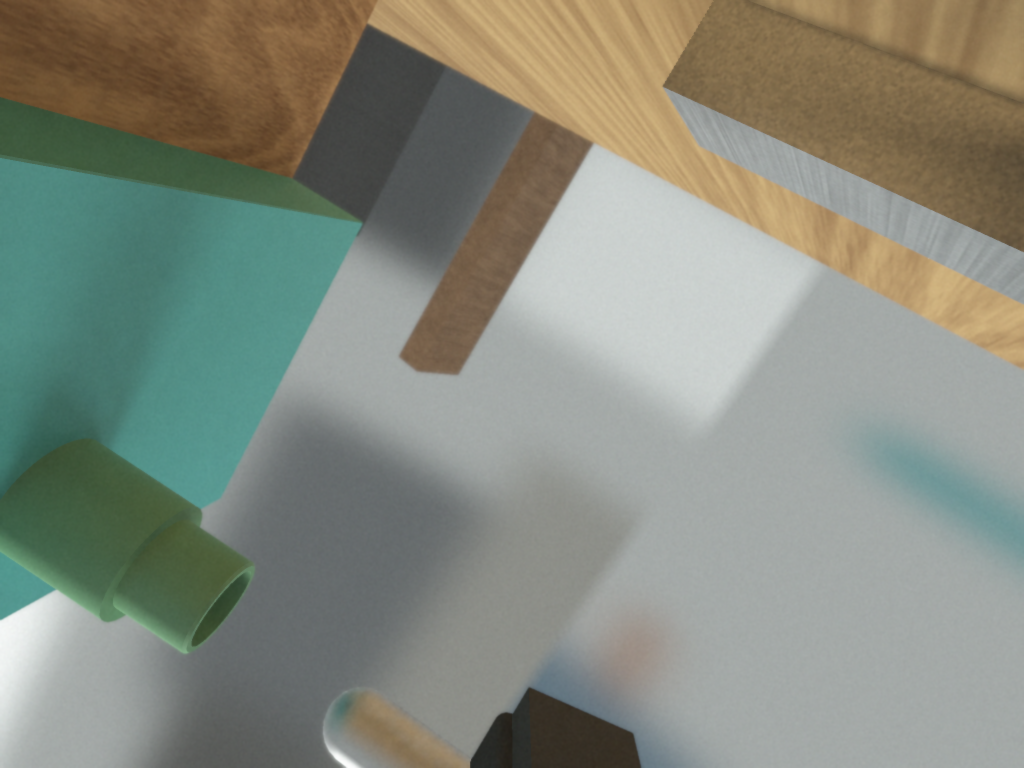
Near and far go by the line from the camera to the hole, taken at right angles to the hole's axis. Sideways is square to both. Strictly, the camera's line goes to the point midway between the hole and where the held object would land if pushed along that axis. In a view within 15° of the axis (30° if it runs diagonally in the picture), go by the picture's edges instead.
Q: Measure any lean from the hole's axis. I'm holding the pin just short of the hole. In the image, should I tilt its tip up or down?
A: Down

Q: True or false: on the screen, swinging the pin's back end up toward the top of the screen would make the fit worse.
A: False

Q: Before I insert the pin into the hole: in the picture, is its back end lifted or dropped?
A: Dropped

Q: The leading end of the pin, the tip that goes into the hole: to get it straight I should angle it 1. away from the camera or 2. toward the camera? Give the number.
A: 2

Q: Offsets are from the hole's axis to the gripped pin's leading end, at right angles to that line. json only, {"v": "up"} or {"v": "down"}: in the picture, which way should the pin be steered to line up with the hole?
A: {"v": "up"}
